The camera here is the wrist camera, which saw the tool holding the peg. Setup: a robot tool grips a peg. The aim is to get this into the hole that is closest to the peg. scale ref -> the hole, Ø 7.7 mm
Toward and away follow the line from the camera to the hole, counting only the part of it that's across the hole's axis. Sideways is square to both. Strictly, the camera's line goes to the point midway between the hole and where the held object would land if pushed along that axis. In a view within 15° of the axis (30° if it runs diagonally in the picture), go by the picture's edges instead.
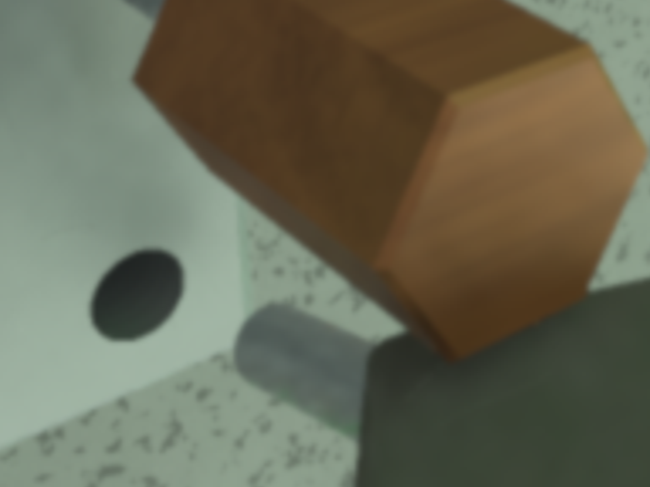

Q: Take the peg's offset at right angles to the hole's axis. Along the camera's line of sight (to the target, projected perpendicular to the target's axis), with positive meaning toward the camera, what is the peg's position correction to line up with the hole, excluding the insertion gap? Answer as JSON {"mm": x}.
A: {"mm": 2}
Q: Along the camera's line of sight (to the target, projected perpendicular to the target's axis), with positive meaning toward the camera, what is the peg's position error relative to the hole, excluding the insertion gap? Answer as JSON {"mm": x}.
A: {"mm": -2}
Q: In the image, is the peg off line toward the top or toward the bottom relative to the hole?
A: Toward the top
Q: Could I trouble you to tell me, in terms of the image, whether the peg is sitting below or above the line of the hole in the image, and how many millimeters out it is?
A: Above, 4 mm
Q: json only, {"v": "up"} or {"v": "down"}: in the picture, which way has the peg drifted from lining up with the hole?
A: {"v": "up"}
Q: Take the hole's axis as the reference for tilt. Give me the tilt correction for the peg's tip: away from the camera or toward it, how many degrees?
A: Toward the camera, 12°
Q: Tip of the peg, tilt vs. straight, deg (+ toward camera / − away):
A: -12°
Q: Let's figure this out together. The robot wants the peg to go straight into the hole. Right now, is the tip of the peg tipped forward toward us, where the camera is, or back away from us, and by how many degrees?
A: Back away from us, 12 degrees.
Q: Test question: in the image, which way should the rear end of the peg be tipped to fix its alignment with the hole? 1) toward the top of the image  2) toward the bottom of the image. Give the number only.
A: 2
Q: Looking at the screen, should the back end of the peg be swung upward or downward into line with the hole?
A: downward
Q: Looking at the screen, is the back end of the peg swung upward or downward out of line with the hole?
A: upward
